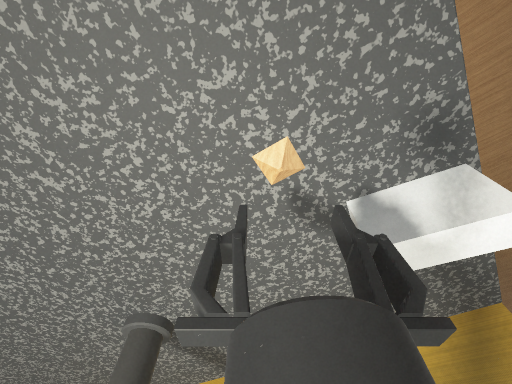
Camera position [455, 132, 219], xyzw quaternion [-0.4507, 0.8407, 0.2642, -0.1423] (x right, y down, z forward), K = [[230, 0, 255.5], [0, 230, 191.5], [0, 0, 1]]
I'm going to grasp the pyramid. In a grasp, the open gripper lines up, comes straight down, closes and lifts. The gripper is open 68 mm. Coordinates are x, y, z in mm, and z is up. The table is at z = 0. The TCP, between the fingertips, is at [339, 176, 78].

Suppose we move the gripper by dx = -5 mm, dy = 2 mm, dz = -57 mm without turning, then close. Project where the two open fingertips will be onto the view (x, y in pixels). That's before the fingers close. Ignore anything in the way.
[250, 182] and [317, 182]

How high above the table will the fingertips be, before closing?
21 mm

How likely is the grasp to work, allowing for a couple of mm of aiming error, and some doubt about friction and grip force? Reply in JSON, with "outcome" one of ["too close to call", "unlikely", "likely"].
{"outcome": "unlikely"}

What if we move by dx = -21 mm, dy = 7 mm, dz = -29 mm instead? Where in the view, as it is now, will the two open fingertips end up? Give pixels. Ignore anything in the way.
[255, 212] and [326, 212]

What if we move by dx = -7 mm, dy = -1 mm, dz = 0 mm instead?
[253, 220] and [336, 220]

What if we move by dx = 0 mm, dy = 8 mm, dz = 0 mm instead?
[239, 218] and [323, 218]

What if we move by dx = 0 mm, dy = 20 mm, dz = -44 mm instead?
[231, 193] and [300, 194]
